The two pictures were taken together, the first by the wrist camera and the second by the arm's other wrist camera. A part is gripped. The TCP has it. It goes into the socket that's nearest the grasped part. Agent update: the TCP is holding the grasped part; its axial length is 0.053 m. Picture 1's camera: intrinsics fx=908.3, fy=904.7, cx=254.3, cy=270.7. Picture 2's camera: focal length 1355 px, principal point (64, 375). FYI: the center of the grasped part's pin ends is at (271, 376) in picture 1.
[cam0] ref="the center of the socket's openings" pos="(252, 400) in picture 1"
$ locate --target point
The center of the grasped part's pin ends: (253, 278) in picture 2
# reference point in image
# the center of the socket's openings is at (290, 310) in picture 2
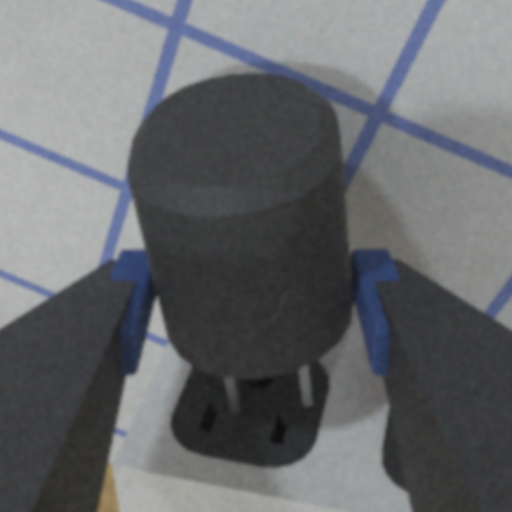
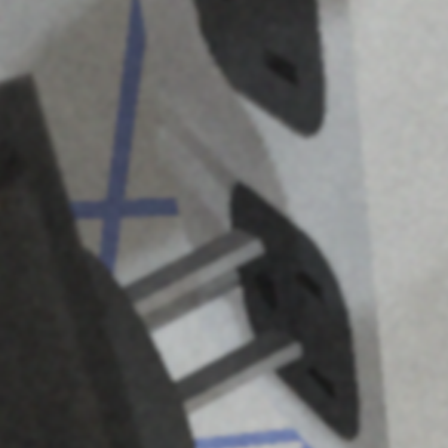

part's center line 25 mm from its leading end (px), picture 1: (254, 270)
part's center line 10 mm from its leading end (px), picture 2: (176, 319)
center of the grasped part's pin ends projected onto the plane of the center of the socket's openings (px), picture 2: (267, 273)
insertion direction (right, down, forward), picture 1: [0.00, 0.77, 0.64]
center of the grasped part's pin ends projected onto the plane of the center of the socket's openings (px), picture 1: (271, 383)
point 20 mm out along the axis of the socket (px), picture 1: (251, 318)

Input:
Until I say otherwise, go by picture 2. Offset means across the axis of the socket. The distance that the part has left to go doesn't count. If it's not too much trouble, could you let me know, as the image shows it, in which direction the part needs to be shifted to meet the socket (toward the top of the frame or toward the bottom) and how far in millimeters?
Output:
Toward the bottom of the frame, 4.8 mm

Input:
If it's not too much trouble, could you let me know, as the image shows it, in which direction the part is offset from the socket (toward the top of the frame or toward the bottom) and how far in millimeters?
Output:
Toward the top of the frame, 4.8 mm
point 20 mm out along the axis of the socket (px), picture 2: (127, 376)

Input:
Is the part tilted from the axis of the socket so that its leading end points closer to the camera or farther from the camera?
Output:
closer

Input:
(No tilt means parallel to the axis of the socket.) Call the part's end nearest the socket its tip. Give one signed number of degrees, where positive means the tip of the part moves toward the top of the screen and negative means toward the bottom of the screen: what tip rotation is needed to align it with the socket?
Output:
-6

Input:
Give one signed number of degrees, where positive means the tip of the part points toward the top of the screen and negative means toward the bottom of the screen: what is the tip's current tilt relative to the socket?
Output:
6
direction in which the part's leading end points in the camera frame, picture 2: [0.88, -0.46, 0.12]

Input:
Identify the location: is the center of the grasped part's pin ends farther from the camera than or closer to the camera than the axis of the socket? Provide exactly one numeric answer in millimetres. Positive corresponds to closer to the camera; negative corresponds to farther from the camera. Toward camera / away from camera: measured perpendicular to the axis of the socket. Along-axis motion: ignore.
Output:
-2.6

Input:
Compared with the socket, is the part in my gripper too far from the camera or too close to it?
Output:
It's too far from the camera.

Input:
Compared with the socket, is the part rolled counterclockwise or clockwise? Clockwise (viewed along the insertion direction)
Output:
counterclockwise

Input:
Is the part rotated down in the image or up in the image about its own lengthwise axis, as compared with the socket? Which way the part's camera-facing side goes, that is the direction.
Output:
up
